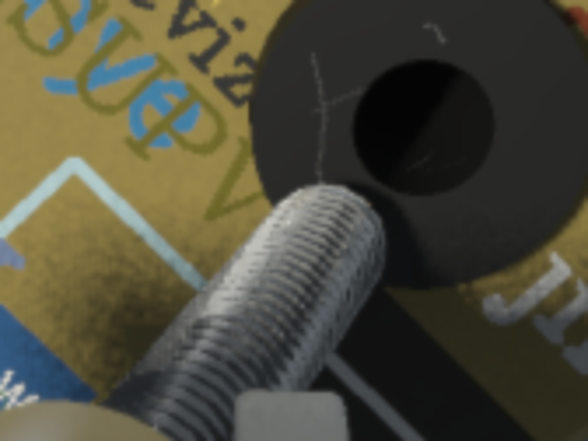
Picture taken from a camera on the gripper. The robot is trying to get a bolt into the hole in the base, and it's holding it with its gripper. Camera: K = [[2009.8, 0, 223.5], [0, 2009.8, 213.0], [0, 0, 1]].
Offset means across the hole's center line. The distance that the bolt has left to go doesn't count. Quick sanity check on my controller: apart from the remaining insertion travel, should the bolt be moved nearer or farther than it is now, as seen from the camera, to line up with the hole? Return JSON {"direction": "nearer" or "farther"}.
{"direction": "nearer"}
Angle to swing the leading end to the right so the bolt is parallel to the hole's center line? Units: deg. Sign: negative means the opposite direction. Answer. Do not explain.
-16
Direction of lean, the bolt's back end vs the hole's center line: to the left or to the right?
left
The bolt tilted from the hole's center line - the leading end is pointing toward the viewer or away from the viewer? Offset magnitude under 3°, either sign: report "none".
away
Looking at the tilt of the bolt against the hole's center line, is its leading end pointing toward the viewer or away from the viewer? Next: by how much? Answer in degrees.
away, 6°
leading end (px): [327, 242]
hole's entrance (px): [423, 128]
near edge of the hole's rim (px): [407, 61]
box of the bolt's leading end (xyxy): [269, 184, 387, 300]
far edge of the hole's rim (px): [439, 193]
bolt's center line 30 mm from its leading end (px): [188, 425]
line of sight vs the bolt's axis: 22°
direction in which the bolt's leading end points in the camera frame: [0.28, -0.29, 0.92]
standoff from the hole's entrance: 3.8 mm
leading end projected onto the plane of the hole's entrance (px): [324, 223]
